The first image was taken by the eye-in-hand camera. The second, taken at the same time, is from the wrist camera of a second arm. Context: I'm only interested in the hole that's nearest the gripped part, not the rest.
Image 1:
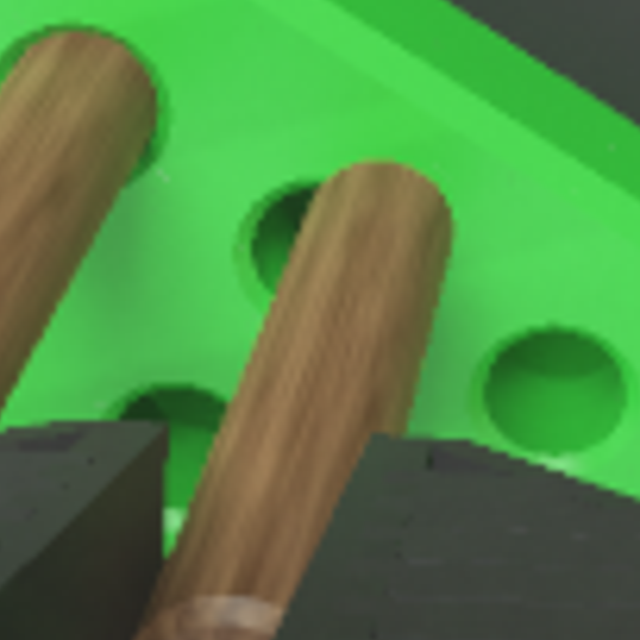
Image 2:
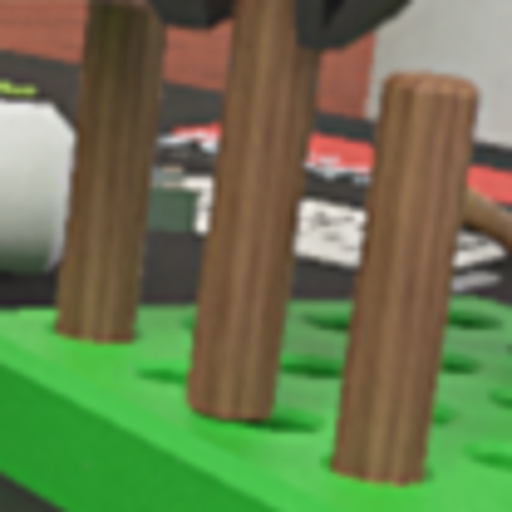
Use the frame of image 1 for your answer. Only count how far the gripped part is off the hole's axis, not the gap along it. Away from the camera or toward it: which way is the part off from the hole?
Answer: toward

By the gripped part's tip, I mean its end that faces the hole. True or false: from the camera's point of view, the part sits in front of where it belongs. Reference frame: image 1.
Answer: True

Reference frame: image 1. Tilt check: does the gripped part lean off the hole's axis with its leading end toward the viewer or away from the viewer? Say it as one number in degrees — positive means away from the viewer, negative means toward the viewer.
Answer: 1
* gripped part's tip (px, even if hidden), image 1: (383, 221)
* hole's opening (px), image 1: (323, 260)
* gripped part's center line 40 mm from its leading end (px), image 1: (259, 602)
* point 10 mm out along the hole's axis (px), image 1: (298, 339)
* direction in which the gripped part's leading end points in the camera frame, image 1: [0.01, -0.35, 0.94]
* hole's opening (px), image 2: (272, 417)
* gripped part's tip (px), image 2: (227, 413)
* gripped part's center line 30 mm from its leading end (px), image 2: (268, 107)
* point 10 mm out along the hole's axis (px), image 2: (285, 318)
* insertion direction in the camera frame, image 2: [-0.11, 0.95, 0.30]
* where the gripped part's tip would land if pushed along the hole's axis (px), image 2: (227, 415)
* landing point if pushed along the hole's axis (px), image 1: (383, 220)

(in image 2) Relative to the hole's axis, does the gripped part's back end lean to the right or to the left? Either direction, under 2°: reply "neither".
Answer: neither
